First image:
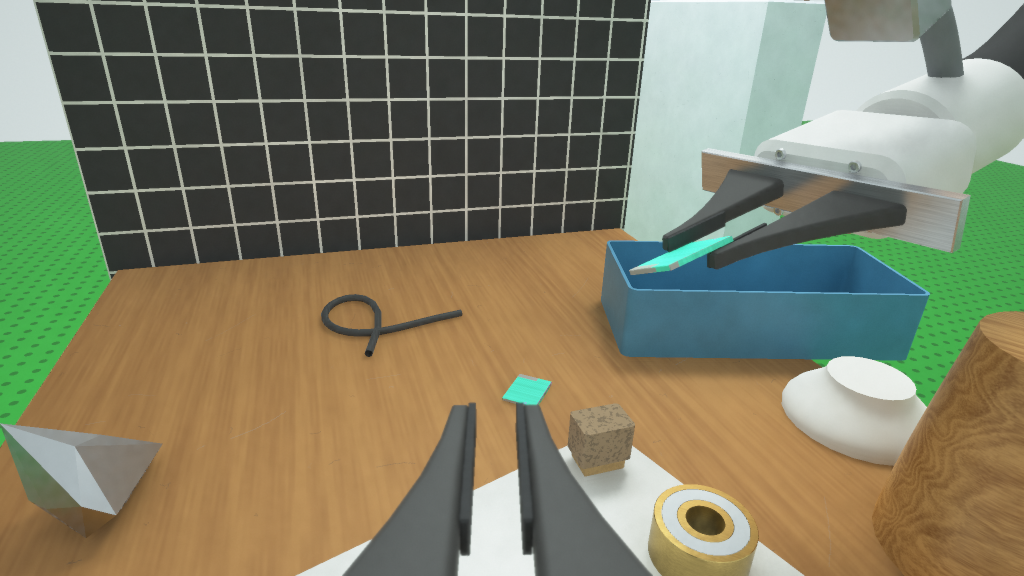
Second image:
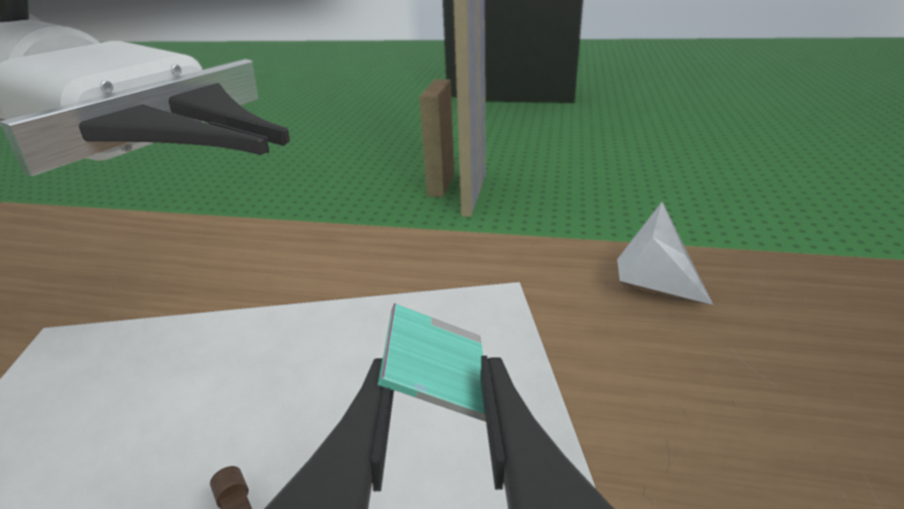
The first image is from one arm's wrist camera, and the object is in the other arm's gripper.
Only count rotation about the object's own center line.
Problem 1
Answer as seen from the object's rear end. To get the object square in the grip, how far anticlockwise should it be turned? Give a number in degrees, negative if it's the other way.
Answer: 23.5
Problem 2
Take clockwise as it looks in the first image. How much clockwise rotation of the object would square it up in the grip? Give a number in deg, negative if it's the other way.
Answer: 23.5
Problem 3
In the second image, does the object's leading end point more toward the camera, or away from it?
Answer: away
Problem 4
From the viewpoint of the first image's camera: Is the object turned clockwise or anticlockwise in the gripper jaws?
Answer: anticlockwise
